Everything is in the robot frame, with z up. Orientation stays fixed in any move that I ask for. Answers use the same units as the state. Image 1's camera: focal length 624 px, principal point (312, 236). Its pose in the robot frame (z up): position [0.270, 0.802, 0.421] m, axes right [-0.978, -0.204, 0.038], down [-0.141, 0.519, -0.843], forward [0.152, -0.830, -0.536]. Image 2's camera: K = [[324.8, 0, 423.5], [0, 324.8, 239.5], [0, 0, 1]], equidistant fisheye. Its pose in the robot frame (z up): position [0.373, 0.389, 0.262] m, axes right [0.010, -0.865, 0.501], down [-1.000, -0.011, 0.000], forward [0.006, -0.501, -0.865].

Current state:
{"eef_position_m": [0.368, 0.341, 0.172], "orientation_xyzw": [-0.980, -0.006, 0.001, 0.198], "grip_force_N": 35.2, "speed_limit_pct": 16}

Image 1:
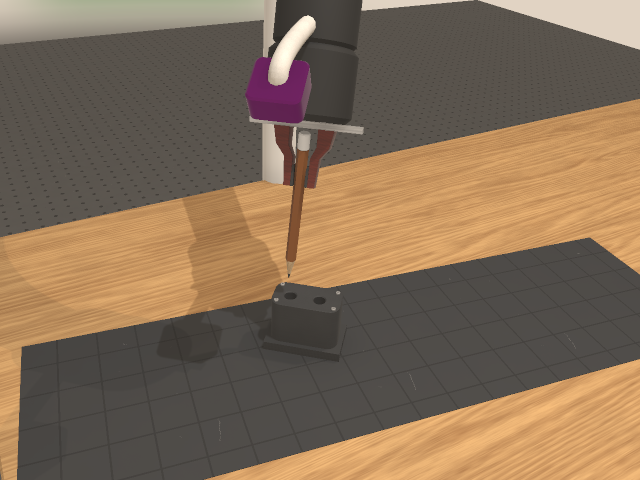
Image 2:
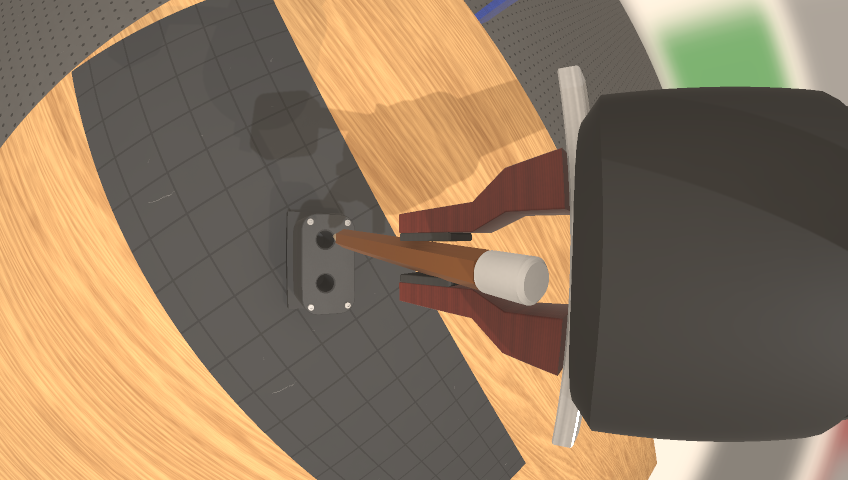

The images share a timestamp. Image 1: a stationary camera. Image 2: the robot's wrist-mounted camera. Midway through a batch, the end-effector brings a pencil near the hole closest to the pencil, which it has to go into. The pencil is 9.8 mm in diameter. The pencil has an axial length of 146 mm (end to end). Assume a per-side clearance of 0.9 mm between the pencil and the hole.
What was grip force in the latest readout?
35.2 N
